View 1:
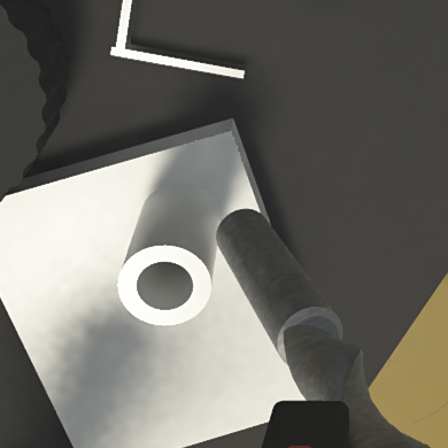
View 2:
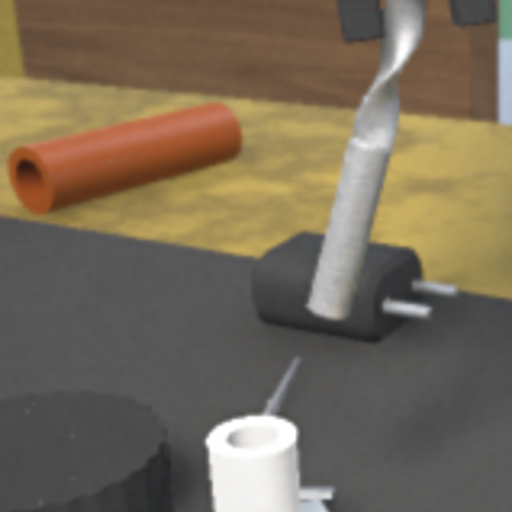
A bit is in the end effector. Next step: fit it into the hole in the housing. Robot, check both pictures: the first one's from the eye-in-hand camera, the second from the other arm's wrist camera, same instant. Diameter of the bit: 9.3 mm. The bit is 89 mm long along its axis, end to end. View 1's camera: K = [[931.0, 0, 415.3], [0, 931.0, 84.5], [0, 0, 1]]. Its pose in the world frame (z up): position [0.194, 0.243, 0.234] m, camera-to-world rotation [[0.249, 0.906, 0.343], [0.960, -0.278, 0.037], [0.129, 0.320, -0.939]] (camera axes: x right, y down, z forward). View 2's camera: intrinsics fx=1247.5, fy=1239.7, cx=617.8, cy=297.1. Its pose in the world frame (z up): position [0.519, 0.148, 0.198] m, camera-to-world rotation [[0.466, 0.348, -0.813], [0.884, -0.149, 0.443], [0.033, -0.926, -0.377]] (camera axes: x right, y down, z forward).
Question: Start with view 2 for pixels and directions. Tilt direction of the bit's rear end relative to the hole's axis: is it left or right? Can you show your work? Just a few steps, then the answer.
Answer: Leading end at (327, 314)
50 mm back along its center line: (382, 98)
If it were straight, that would be at (314, 93)
The difference has a component of 68.7 px right
At about 4.85 px/mm, that's 68.7 / 4.85 = 14.2 mm
Its rear end leans asin(14.2 / 50) = 16° that way, so its leading end points left
Final answer: right

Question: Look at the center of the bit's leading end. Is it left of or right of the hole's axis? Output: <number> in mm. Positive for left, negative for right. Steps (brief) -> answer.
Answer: Leading end at (327, 314), hole at (252, 436)
Gap along the axis ≈ 18.6 mm
Pushed straight in, it lands at (332, 388)
Its miss has a component of 83.2 px right
Scale that way ≈ 4.72 px/mm
Offset = 83.2 / 4.72 = 17.6 mm
Final answer: -17.6

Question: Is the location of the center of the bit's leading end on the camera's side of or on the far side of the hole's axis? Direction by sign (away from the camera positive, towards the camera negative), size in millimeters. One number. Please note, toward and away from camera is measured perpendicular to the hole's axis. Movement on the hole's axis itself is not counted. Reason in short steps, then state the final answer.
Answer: View 2: leading end at (327, 314), hole at (252, 436)
View 1: leading end at (241, 232), hole at (164, 286)
Let g be the gap along the axis, d the offset away from view 2's camera, and s the offset to the right in view 2
s ≈ 17.6 mm
In view 2 it looks 25.4 mm out along the axis: 0.88 g + 0.47 d - 0.02 s = 25.4
In view 1 it looks -11.1 mm out along the axis: 0.52 g - 0.81 d - 0.27 s = -11.1
Solving: g = 18.7 mm, d = 19.8 mm
Final answer: 19.8

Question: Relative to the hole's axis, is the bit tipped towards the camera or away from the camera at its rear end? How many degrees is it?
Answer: 4 deg away
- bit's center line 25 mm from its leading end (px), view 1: (281, 293)
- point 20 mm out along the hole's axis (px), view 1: (150, 345)
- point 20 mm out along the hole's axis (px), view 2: (244, 350)
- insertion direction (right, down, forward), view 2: [-0.03, 0.93, 0.38]
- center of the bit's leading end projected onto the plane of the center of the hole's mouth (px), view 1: (246, 186)

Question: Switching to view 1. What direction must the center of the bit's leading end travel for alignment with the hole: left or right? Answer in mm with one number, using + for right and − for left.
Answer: -11.9

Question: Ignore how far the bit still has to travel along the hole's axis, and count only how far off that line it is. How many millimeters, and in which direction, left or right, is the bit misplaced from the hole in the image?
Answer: 11.9 mm, right
